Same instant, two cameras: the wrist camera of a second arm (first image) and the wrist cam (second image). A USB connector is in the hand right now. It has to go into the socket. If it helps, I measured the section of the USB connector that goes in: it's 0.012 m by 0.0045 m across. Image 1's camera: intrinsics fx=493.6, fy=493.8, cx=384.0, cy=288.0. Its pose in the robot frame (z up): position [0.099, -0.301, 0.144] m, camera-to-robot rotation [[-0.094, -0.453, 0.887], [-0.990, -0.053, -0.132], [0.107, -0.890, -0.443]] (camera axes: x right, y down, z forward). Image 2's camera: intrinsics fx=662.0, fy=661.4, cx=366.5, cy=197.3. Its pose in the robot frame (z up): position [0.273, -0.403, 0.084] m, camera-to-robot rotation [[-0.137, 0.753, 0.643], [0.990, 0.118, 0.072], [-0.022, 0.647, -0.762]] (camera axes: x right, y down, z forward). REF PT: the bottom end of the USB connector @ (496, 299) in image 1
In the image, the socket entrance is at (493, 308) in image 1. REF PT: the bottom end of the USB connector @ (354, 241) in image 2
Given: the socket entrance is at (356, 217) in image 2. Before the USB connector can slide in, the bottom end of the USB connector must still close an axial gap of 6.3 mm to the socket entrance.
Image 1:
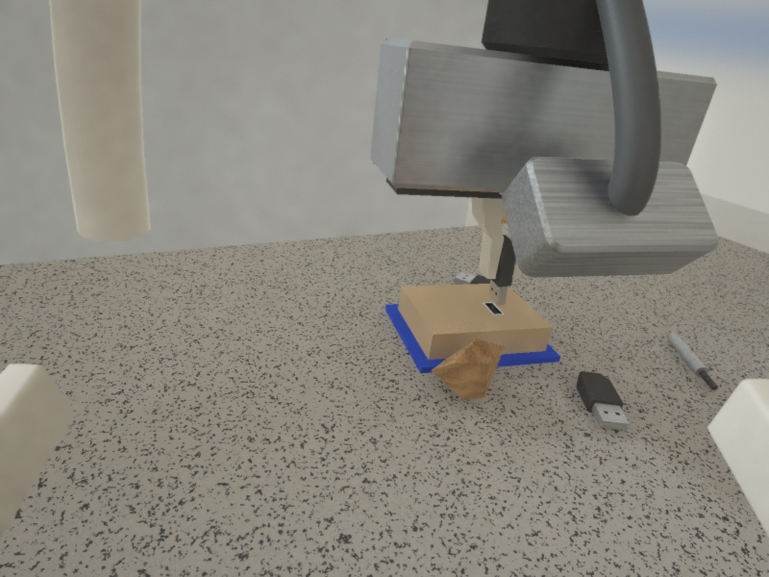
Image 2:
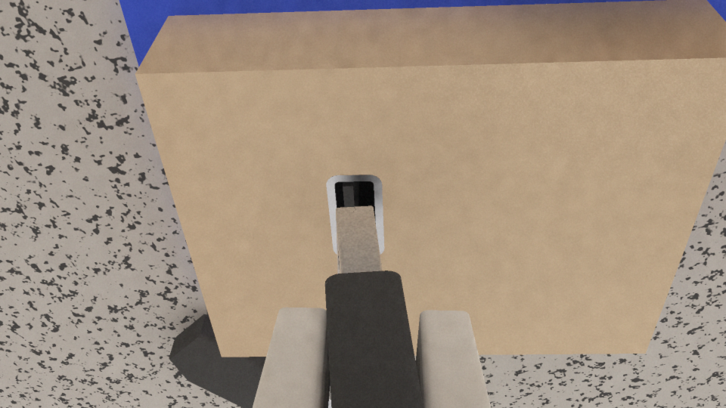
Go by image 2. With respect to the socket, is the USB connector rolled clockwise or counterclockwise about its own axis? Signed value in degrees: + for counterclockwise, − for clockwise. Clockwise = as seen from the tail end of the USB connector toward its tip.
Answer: -3
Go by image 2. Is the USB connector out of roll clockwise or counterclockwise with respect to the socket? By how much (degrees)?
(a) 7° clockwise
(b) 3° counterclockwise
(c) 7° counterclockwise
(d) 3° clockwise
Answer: d
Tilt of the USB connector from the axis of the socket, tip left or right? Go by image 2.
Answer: Left
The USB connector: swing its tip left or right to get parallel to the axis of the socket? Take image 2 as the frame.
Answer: Right
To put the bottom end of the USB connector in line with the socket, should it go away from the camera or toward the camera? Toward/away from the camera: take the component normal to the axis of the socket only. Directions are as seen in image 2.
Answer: Away
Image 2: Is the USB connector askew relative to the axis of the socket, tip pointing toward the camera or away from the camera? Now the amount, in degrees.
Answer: 0°
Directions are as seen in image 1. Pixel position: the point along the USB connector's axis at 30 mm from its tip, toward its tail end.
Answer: (503, 249)
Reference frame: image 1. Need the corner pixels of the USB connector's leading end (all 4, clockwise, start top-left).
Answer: (488, 295), (496, 294), (505, 304), (497, 305)
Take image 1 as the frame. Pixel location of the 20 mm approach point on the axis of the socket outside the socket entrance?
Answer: (500, 276)
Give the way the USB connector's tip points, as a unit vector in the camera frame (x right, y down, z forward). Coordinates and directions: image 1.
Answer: [0.00, 0.88, 0.47]
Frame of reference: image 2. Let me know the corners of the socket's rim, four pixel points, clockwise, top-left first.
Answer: (334, 181), (373, 180), (377, 250), (340, 251)
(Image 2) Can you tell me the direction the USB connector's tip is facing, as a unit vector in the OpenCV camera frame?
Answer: [-0.09, -0.64, 0.76]
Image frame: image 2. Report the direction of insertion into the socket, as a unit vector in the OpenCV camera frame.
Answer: [0.02, -0.65, 0.76]
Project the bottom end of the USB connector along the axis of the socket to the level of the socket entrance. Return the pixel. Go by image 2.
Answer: (356, 208)
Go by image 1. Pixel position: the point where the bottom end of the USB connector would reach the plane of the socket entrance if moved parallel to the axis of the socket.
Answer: (494, 310)
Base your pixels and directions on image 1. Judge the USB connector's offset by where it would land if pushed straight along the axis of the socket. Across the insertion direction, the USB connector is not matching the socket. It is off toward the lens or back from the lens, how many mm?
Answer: Toward the lens, 1.5 mm.
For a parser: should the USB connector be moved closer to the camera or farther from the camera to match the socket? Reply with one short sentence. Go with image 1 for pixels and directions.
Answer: It should be moved farther from the camera.
